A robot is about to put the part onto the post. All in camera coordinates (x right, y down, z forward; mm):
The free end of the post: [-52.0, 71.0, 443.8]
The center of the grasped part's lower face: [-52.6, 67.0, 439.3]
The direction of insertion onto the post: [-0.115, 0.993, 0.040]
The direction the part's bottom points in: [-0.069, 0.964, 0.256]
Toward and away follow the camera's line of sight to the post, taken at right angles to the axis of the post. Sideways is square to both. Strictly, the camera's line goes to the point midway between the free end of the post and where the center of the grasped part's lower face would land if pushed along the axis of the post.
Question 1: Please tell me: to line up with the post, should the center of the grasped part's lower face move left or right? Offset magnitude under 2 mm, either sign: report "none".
none

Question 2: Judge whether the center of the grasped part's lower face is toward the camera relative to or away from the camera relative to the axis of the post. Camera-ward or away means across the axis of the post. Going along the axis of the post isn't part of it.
toward

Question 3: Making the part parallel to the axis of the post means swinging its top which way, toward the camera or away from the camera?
away

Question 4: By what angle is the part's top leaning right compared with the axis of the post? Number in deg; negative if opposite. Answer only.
-4
